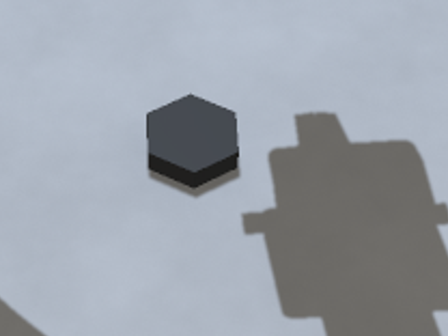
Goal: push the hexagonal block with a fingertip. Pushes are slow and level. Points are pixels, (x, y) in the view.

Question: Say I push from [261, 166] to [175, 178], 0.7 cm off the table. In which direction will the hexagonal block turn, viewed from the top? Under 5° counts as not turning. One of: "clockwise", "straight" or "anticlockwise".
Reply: clockwise

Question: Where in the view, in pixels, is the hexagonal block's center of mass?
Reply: [192, 140]
